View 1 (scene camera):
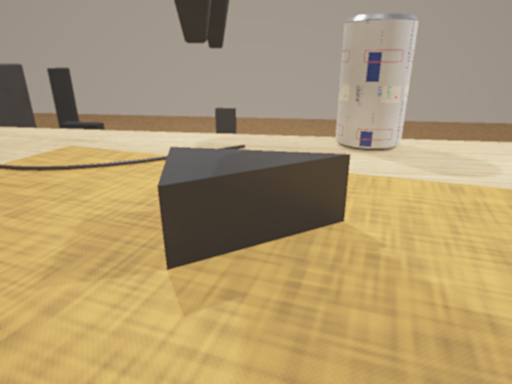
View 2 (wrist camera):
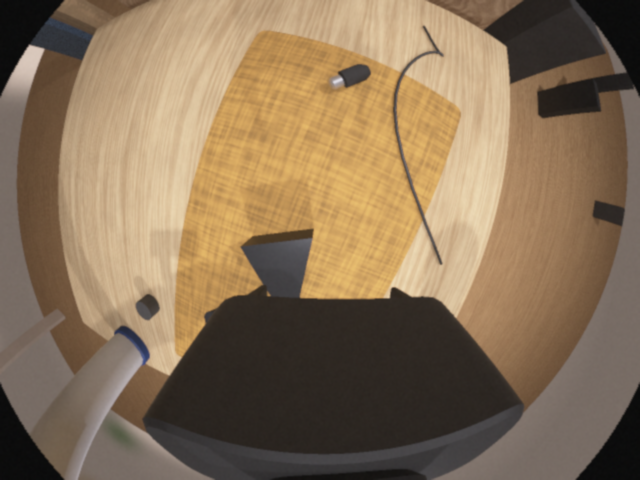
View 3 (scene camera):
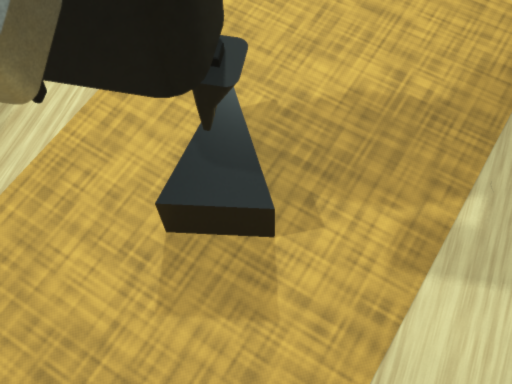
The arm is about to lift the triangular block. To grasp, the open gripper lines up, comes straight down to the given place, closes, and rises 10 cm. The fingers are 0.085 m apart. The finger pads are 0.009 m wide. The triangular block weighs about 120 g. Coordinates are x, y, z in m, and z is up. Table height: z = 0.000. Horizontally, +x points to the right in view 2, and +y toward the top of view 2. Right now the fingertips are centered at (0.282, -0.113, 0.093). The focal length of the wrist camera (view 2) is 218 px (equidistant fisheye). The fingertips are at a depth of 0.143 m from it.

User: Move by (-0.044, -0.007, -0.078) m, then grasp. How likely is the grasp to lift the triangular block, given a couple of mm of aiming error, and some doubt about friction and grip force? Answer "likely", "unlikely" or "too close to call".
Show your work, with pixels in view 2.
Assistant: Open fingertips: (244, 259) and (324, 261)
Their height above the table: 0.015 m
Way in: clear.
The fingers overlap it by 0.024 m from their tips.
Width at the pads: 0.053 m
Once gripped, the pads press on it about 20° from head-on.
Weight: about 120 g
Center of mass: (284, 267), 0.006 m horizontally from the middle of where it's gripped
The pads can hold that.
Answer: likely
